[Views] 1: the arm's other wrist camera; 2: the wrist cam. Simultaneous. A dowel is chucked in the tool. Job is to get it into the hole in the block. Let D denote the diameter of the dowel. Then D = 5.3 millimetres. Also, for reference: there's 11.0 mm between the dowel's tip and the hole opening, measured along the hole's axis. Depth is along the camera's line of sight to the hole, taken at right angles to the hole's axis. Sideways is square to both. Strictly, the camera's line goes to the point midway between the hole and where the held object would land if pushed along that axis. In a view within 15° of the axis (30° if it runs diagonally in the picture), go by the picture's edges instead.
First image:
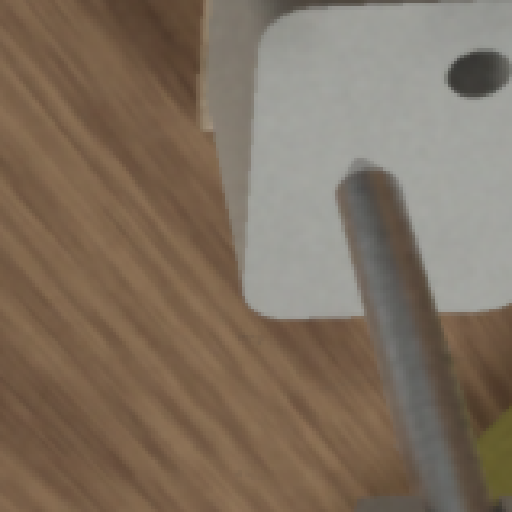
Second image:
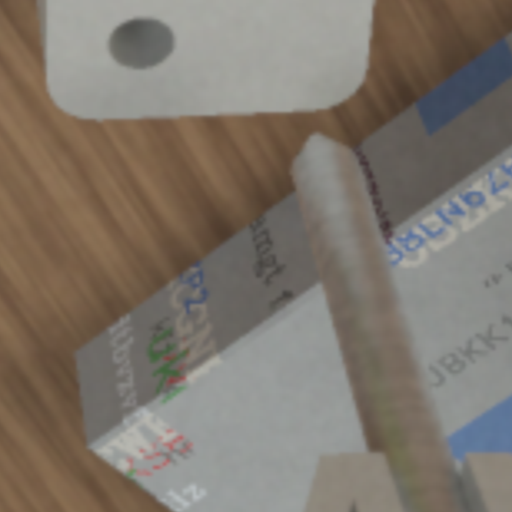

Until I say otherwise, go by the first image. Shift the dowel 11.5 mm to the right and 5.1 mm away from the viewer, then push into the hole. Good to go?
Yes. It's already straight, so go ahead.
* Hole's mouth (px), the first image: (478, 74)
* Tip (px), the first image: (359, 162)
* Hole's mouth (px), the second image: (141, 43)
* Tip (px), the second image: (316, 139)
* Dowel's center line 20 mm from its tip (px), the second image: (375, 338)
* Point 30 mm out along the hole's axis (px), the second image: (195, 321)
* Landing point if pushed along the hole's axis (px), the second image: (289, 48)
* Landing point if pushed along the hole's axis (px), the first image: (334, 69)
